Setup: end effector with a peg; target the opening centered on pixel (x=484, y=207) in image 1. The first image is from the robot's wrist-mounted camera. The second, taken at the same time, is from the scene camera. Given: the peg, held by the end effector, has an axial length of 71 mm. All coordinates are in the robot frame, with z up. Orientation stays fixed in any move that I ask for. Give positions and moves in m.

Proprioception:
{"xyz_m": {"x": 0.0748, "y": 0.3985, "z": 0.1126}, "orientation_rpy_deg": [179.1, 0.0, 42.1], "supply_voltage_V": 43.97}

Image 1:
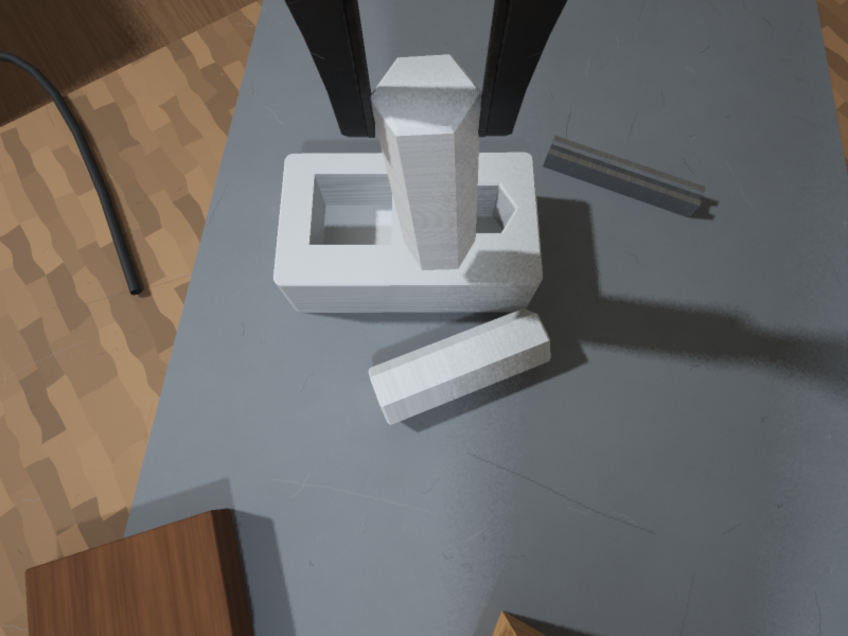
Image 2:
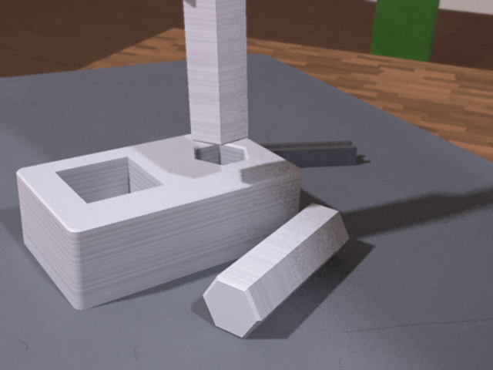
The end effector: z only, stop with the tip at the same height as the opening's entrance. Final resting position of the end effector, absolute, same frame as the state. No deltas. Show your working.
Now at {"x": 0.0748, "y": 0.3985, "z": 0.1126}
Move by {"x": 0.0000, "y": 0.0000, "z": -0.0213}
x: 0.0748 + 0.0000 = 0.0748
y: 0.3985 + 0.0000 = 0.3985
z: 0.1126 - 0.0213 = 0.0913
So: {"x": 0.0748, "y": 0.3985, "z": 0.0913}
